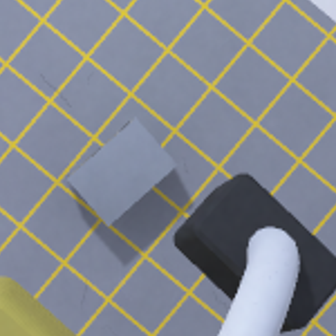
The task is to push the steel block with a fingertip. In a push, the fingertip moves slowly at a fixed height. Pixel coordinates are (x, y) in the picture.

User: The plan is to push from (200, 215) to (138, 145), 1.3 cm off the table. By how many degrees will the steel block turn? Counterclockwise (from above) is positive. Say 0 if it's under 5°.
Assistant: 52
